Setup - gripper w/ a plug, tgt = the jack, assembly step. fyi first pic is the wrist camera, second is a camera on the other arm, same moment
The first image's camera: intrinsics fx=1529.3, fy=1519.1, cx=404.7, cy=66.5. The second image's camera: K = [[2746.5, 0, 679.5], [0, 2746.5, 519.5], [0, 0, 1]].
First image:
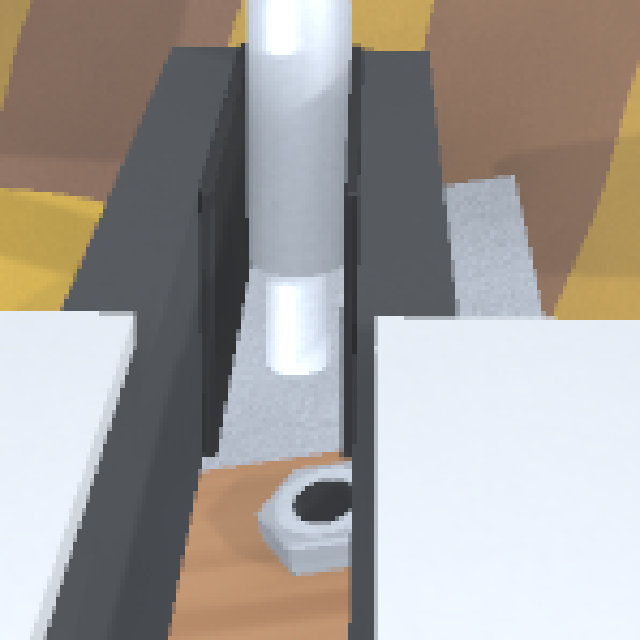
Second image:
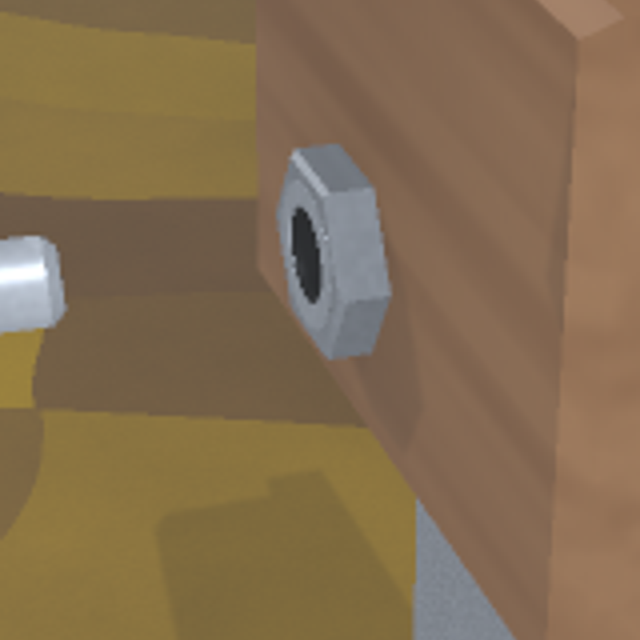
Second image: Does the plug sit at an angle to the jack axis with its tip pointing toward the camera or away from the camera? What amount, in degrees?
toward, 12 deg
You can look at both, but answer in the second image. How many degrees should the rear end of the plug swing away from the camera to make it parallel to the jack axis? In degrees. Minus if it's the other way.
-12
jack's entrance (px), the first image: (325, 501)
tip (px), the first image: (297, 368)
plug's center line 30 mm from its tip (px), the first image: (299, 46)
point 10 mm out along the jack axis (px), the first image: (305, 413)
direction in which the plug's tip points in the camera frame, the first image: [-0.03, 0.95, 0.31]
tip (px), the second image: (61, 279)
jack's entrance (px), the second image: (306, 255)
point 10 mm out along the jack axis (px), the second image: (149, 277)
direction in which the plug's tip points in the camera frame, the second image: [0.97, -0.14, 0.20]
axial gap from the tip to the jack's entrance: 15.3 mm
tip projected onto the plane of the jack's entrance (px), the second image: (305, 245)
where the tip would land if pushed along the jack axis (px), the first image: (328, 504)
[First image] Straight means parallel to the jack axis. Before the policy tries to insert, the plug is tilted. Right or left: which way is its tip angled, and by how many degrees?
Left, 11 degrees
